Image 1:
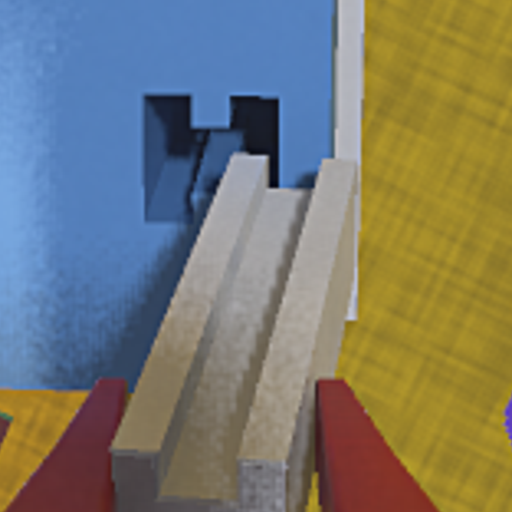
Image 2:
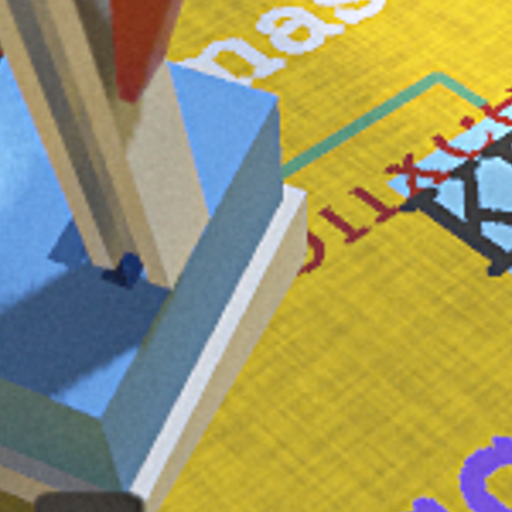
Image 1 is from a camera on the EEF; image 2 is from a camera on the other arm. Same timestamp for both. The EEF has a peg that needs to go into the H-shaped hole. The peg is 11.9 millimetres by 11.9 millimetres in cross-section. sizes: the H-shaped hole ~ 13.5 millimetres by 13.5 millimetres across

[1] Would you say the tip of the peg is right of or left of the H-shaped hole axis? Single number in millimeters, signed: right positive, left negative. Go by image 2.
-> 5.4

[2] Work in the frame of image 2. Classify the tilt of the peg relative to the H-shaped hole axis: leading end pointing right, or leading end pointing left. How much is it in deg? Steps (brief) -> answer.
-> Leading end at (151, 242)
30 mm back along its center line: (103, 101)
If it were straight, that would be at (123, 99)
The difference has a component of 19.9 px left
At about 8.69 px/mm, that's 19.9 / 8.69 = 2.3 mm
Its back end leans asin(2.3 / 30) = 4° that way, so its leading end points right
So: right, 4°

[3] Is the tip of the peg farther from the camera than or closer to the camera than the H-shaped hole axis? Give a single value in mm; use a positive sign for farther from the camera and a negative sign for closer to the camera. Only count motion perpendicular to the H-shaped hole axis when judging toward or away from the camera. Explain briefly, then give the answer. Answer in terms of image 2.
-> Image 2: leading end at (151, 242), H-shaped hole at (110, 236)
Image 1: leading end at (294, 213), H-shaped hole at (210, 160)
Let g be the gap along the axis, d the offset away from image 2's camera, and s the offset to the right in image 2
s ≈ 5.4 mm
In image 2 it looks -2.0 mm out along the axis: 0.57 g + 0.82 d - 0.02 s = -2.0
In image 1 it looks 2.7 mm out along the axis: 0.34 g - 0.58 d - 0.74 s = 2.7
Solving: g = 7.2 mm, d = -7.3 mm
So: -7.3

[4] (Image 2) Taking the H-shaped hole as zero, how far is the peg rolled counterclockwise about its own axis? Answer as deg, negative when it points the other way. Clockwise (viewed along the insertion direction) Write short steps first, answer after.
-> Across its leading end, its midline runs from (113, 229) to (191, 254)
Matched to the H-shaped hole, that would run from (113, 229) to (191, 254)
So it's rolled about 0°
So: 0
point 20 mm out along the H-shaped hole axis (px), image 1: (190, 235)
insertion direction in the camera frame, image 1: [0.09, -0.31, 0.95]
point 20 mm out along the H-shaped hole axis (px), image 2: (89, 150)
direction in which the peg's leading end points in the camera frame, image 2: [0.18, 0.52, 0.84]
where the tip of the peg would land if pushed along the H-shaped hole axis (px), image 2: (157, 270)
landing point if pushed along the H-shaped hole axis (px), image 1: (298, 187)
